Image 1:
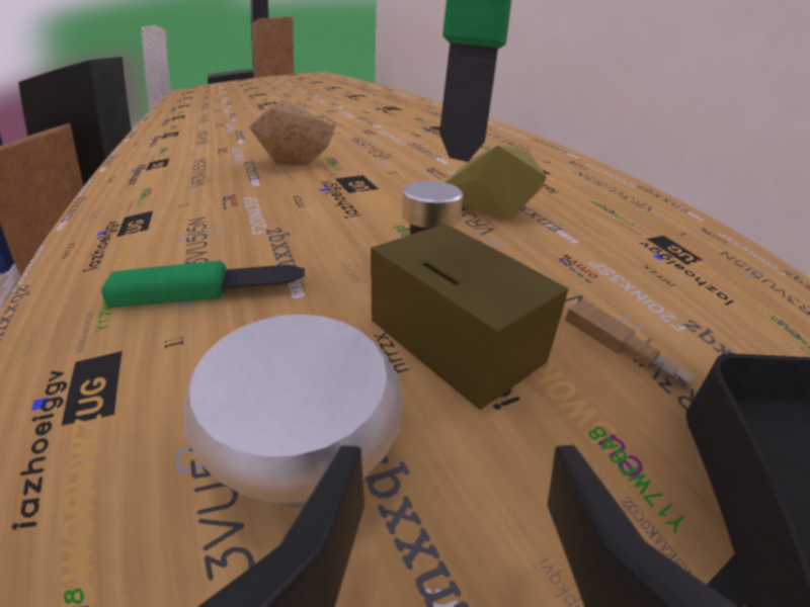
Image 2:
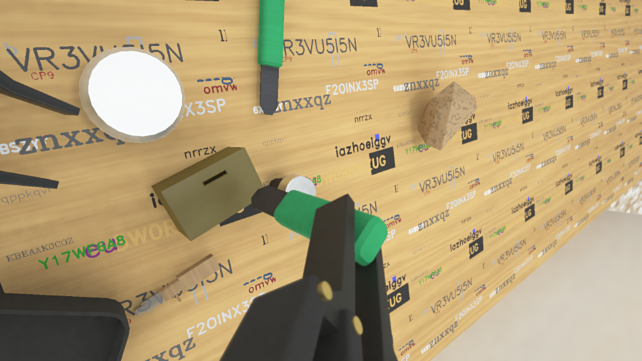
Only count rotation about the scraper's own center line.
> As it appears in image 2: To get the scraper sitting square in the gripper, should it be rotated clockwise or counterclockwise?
clockwise

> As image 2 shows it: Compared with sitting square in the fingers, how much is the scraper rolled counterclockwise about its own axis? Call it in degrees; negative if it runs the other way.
+10

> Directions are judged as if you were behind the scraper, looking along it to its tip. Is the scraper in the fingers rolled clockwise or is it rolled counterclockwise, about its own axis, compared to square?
counterclockwise
